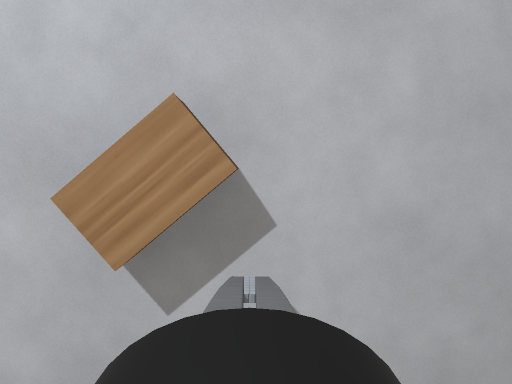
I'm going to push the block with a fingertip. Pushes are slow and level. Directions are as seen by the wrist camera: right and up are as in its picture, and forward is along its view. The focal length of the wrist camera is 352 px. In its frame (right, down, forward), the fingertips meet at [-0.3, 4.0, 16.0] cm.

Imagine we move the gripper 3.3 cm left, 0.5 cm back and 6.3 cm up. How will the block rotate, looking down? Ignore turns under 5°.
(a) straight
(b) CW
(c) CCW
c
